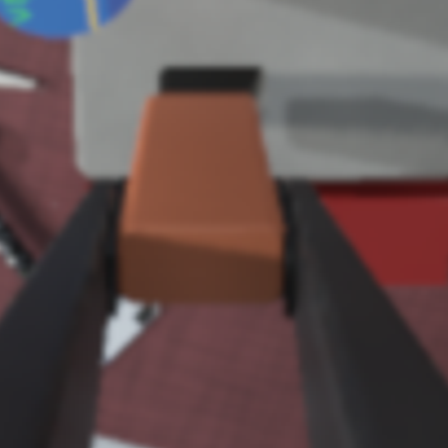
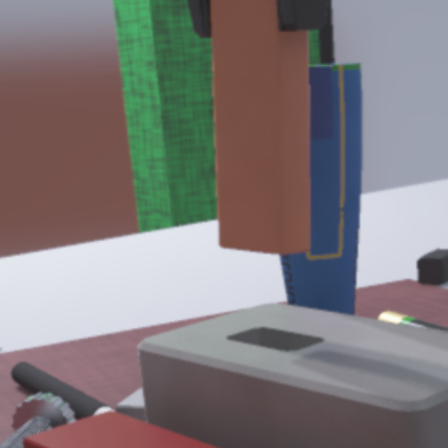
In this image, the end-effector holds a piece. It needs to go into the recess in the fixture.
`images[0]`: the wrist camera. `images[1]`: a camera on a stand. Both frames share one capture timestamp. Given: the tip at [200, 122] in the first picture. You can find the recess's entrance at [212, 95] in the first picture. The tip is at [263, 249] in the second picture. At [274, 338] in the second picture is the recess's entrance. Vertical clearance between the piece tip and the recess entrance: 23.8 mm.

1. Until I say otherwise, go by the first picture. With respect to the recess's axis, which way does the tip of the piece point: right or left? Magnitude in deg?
0 degrees
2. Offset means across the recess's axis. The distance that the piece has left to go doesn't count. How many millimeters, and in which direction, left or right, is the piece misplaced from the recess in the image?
3.0 mm, left
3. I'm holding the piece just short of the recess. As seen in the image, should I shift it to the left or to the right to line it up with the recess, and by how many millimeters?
To the right, 3.0 mm
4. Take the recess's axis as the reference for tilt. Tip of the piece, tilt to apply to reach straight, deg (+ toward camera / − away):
4°
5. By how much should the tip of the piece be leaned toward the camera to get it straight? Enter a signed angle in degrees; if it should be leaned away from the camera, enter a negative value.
4°
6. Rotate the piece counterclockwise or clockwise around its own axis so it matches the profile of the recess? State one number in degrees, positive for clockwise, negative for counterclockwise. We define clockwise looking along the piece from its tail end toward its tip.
0
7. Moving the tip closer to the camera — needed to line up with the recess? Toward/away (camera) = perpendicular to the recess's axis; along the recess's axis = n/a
No
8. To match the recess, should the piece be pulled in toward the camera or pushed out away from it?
Pushed out
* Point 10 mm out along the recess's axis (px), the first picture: [213, 108]
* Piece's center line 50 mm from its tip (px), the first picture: [201, 195]
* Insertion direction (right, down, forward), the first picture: [0.00, -0.21, 0.98]
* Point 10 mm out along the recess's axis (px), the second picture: [272, 302]
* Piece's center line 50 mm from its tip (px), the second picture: [259, 50]
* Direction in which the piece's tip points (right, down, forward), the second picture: [0.01, 0.96, 0.27]
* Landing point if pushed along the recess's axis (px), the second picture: [270, 336]
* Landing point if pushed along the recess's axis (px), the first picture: [200, 89]
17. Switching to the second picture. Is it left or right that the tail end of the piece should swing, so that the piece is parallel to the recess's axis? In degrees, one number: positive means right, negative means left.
-3
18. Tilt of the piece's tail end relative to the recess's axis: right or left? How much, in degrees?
Right, 3 degrees
